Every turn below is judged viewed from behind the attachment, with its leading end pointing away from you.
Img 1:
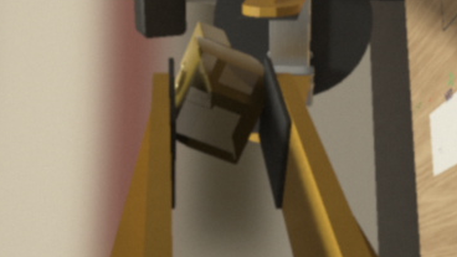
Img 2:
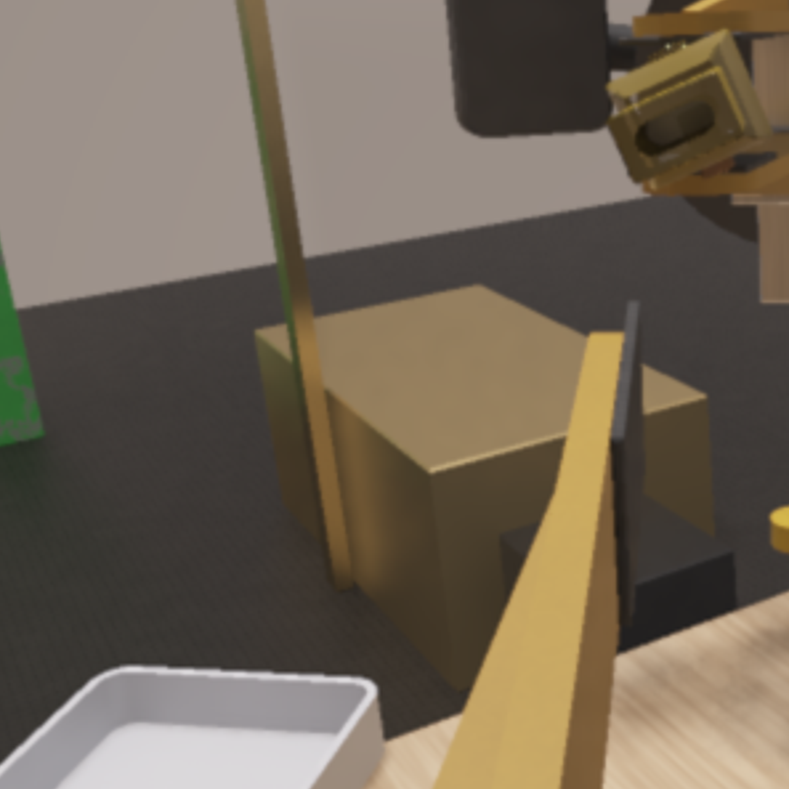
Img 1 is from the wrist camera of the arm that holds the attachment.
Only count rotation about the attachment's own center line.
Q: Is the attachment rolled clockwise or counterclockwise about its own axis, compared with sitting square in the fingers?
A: clockwise

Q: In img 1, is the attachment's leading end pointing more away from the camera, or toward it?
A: away
